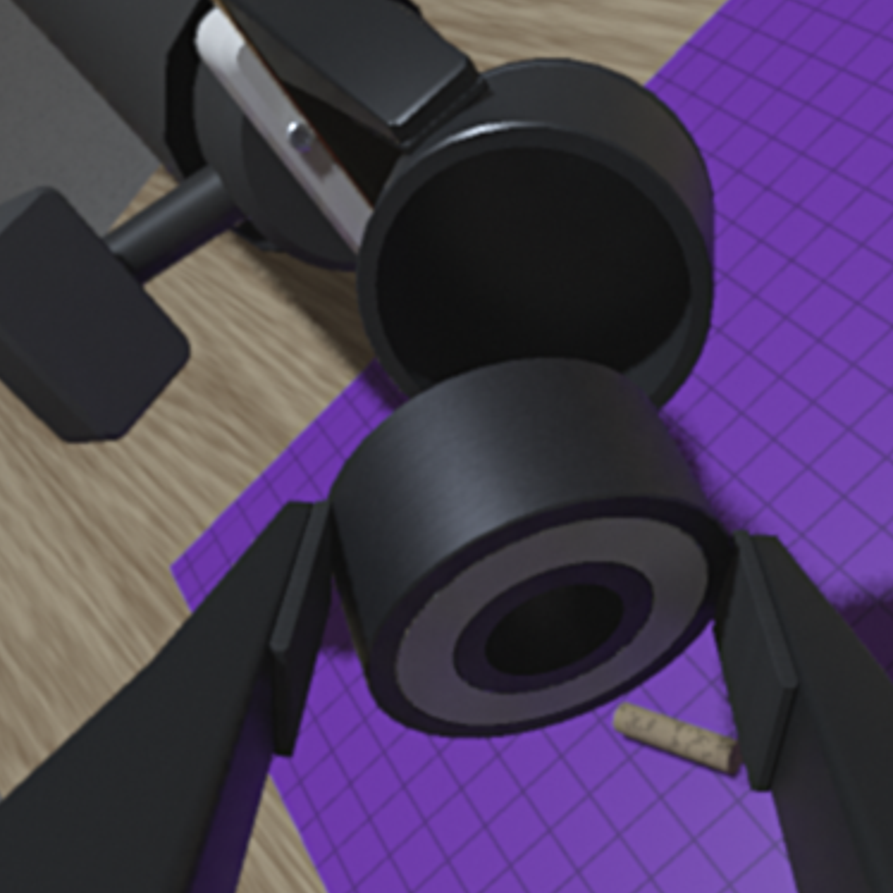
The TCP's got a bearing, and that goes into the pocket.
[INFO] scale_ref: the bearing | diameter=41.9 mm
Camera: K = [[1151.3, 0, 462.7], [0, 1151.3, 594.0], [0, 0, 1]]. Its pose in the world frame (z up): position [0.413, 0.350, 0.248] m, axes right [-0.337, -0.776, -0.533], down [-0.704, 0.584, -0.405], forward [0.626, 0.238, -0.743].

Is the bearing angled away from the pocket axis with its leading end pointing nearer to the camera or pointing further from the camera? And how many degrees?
Nearer, 6°

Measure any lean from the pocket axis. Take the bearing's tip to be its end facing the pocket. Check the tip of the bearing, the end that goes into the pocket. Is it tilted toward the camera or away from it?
Toward the camera

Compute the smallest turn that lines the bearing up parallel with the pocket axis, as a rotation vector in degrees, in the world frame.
[3, 24, -16]

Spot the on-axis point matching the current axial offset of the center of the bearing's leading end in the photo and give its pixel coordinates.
[495, 442]

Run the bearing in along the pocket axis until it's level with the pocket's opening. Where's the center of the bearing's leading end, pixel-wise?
[530, 357]

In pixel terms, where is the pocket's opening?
[530, 305]

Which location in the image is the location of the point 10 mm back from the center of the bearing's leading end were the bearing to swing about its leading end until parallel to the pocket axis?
[483, 553]

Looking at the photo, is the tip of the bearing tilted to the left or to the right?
To the left.

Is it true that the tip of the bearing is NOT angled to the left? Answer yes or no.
no

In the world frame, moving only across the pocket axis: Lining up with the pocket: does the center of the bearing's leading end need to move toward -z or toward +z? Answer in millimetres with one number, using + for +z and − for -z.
6.4

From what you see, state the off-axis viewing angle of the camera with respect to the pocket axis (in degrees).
29°

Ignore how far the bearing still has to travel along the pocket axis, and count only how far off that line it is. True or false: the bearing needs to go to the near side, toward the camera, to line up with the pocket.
True

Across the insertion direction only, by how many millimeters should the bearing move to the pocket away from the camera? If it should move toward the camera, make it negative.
-7.7 mm

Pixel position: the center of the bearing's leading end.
[496, 498]

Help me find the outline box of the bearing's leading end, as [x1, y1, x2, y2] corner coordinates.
[322, 358, 661, 611]

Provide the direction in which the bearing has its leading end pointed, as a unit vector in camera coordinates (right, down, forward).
[-0.30, -0.76, 0.57]

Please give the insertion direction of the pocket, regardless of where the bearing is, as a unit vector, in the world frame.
[0.87, -0.34, -0.36]
